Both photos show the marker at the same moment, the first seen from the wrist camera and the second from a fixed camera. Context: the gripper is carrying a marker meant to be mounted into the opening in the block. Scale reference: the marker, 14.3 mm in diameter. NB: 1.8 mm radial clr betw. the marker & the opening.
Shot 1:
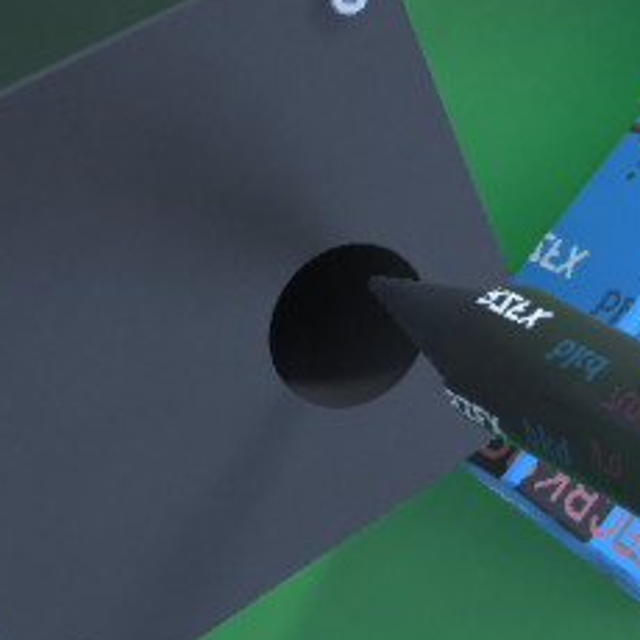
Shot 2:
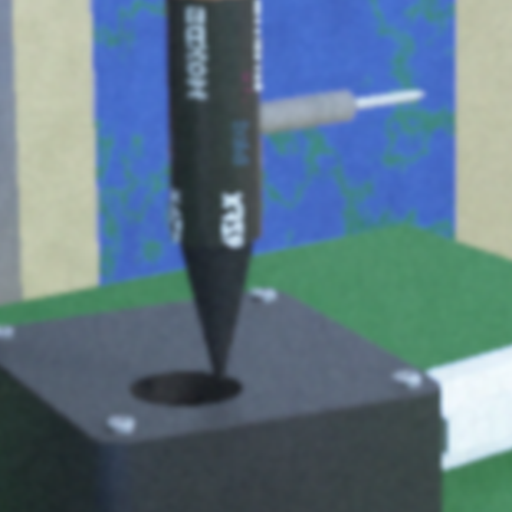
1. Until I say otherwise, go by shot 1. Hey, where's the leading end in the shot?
(373, 283)
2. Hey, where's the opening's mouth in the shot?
(351, 326)
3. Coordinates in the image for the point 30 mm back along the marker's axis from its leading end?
(554, 380)
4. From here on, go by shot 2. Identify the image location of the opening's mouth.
(186, 388)
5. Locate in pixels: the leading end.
(219, 378)
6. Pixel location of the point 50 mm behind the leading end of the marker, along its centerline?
(213, 60)
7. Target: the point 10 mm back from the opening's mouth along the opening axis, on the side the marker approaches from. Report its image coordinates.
(184, 326)
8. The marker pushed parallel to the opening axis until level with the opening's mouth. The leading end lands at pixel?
(219, 390)
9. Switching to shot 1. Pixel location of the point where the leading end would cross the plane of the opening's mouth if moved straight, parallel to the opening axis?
(362, 277)
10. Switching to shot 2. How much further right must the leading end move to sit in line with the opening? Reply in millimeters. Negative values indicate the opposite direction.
-5.1
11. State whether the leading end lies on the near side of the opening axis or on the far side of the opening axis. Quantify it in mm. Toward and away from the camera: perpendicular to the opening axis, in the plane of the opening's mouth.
near side, 1.3 mm
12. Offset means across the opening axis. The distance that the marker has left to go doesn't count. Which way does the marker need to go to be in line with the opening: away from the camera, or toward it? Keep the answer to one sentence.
It needs to go away from the camera.
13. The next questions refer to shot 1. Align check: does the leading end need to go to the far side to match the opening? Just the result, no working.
yes
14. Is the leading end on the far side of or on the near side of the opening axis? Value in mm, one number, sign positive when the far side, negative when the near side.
-1.8
